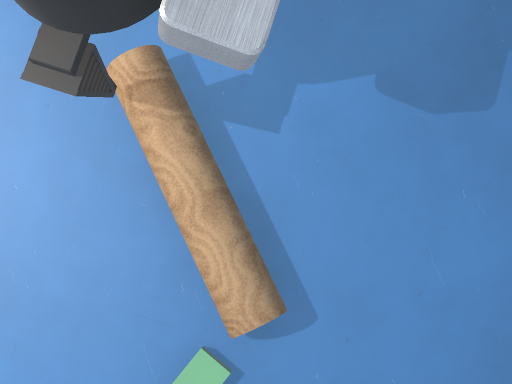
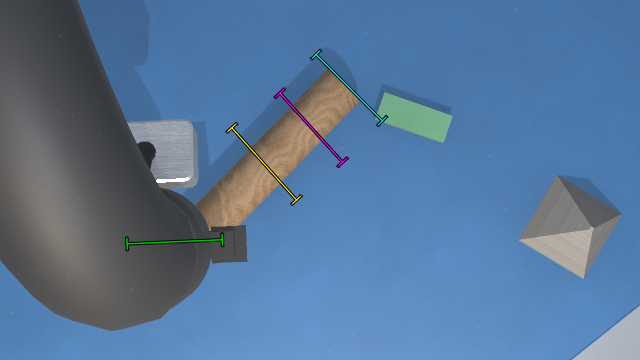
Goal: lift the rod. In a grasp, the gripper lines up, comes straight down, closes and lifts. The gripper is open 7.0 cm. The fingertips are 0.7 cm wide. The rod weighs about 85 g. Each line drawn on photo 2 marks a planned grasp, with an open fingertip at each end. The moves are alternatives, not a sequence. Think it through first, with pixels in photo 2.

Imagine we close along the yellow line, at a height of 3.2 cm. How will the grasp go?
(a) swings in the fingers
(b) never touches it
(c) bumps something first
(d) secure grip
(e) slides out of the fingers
Open fingertips: (231, 127) and (296, 199)
Way in: clear.
The fingers overlap it by 0.2 cm from their tips.
They meet a corner or a slope.
That's too steep for friction to hold.
Answer: e

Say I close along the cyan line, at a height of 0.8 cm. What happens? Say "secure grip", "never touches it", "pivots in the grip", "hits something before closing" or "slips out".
Open fingertips: (316, 54) and (382, 120)
Way in: a finger hits the block at (387, 119).
Answer: hits something before closing

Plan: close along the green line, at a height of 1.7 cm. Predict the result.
Open fingertips: (127, 243) and (222, 239)
Way in: a finger hits the rod at (221, 235).
Answer: A finger hits the rod on the way in.
